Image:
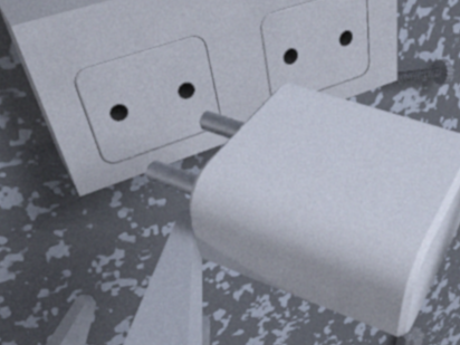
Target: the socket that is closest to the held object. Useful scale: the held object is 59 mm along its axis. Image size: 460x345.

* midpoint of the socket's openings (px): (153, 101)
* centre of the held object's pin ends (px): (178, 143)
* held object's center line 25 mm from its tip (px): (284, 179)
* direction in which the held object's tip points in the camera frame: [-0.90, -0.33, 0.28]
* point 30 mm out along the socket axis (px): (194, 151)
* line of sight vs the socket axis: 29 degrees

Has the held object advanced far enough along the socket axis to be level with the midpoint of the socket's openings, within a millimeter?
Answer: no
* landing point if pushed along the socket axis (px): (120, 72)
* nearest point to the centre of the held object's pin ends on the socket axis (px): (214, 174)

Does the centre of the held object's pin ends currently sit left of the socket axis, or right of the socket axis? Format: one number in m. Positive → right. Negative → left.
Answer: -0.0069

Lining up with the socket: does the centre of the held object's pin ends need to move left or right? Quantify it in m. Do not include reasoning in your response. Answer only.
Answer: 0.0069 m right

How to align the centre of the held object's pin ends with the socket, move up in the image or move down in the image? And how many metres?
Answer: 0.0099 m down

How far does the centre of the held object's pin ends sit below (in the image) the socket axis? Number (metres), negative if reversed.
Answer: -0.0099
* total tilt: 35 degrees
